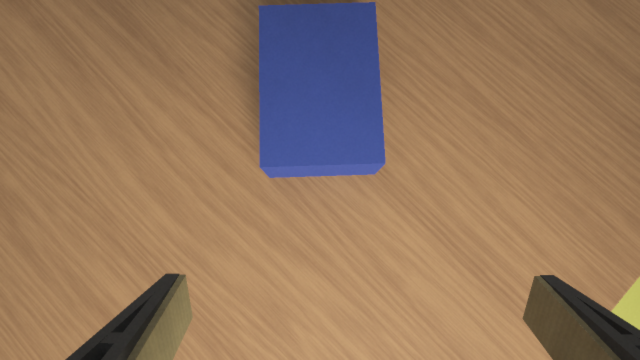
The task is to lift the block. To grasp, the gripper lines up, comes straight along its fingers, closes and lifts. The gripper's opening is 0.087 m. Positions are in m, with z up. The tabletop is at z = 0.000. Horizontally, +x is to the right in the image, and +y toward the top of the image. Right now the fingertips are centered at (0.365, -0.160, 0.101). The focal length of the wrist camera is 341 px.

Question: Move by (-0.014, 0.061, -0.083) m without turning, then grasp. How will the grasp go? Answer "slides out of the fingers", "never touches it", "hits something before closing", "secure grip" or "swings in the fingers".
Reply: secure grip
